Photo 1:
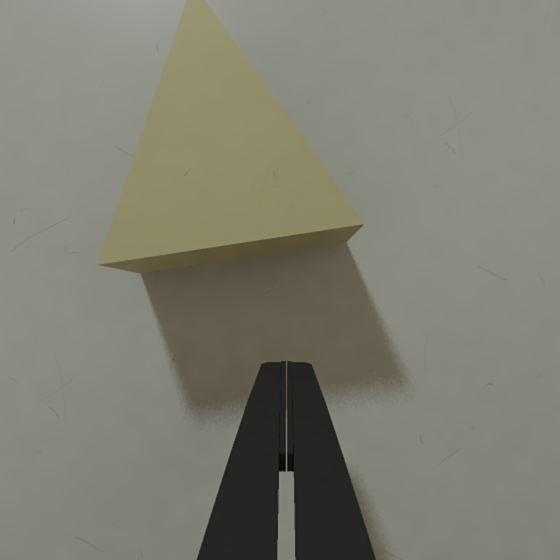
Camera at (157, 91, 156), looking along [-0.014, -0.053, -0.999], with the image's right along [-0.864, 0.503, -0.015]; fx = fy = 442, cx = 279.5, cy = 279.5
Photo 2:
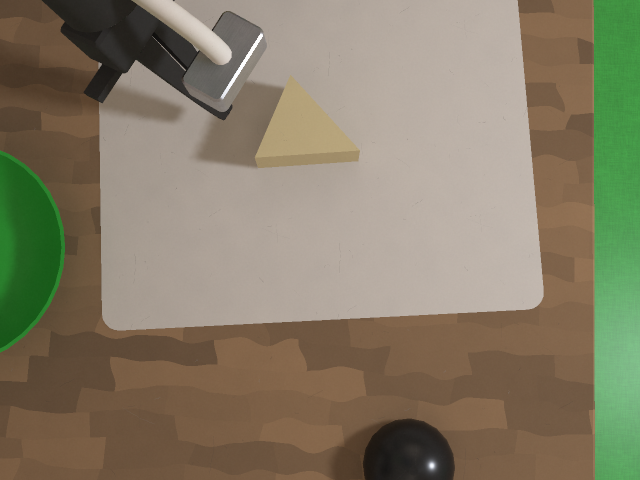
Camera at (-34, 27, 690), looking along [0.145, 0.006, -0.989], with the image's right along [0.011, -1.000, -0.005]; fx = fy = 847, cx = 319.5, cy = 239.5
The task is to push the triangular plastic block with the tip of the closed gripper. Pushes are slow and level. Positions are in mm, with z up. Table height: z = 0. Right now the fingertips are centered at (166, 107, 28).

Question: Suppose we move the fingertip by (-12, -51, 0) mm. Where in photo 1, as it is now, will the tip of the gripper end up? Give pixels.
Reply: (232, 196)

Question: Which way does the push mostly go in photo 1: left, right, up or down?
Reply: up

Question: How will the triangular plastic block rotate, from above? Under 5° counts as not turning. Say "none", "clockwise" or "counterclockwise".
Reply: none

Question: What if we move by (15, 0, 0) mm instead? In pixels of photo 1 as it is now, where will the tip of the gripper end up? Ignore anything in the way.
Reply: (242, 394)

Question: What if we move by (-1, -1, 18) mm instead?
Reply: (288, 375)
